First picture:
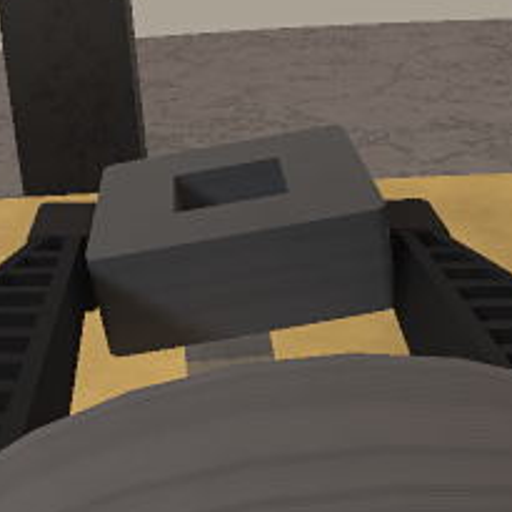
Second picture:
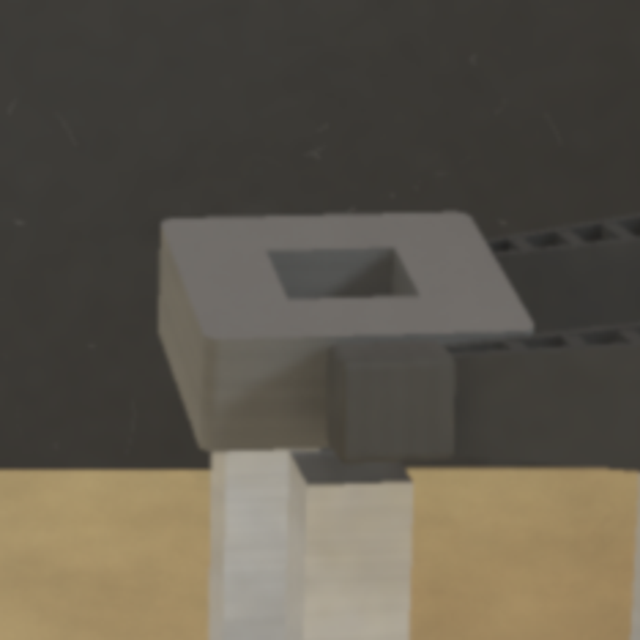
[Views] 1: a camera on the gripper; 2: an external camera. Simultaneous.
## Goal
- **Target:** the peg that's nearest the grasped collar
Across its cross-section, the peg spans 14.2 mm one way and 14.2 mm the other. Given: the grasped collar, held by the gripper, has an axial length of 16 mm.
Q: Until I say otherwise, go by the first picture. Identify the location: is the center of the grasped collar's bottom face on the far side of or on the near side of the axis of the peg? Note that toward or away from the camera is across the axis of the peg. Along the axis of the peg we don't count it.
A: far side
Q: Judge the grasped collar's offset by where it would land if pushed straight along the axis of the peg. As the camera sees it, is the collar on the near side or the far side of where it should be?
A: the far side
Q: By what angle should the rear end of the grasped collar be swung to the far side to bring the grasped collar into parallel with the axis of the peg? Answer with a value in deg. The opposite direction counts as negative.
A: 0
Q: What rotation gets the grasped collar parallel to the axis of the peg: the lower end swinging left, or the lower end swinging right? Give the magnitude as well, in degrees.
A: 6 degrees left
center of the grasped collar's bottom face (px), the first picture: [244, 274]
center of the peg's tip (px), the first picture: [227, 338]
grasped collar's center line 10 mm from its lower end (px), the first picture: [234, 217]
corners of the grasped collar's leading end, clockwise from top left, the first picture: [122, 246], [352, 205], [400, 308], [108, 360]
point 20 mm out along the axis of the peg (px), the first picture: [218, 225]
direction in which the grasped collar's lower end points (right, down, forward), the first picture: [0.18, 0.91, 0.38]
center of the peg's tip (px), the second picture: [350, 466]
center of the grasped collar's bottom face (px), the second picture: [336, 383]
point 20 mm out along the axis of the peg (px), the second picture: [354, 323]
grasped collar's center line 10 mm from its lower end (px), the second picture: [340, 313]
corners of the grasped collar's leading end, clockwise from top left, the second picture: [156, 326], [460, 318], [529, 443], [201, 453]
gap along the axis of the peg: 10.6 mm
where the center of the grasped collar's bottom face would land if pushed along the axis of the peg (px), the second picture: [334, 458]
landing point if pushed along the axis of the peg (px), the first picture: [249, 332]
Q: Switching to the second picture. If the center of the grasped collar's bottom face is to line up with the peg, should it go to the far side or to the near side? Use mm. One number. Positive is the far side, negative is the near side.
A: -3.3
